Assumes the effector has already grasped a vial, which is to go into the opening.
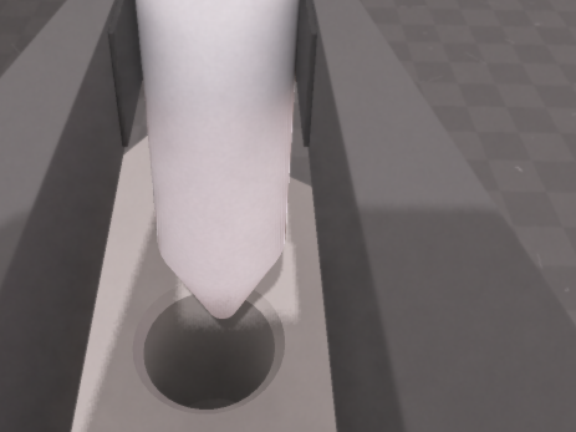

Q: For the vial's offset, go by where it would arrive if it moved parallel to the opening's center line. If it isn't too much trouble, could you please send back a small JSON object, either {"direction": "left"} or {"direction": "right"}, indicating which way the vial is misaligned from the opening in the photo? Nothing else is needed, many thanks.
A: {"direction": "right"}

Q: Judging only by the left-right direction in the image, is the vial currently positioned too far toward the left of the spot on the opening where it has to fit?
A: No

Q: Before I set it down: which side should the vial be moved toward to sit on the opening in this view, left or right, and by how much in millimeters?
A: Left, 3 millimeters

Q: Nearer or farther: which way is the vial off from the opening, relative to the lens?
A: Farther
